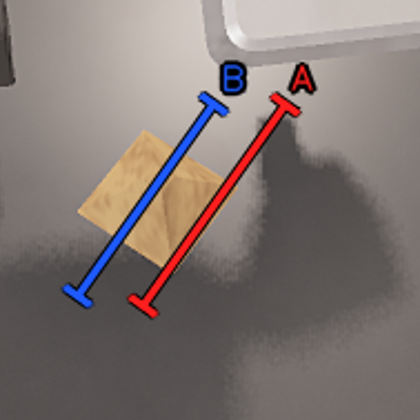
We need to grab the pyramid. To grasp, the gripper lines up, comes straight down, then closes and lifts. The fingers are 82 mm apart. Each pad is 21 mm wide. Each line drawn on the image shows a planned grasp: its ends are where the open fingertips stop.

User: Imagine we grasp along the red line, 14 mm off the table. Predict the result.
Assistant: The fingers miss it, and close on air.
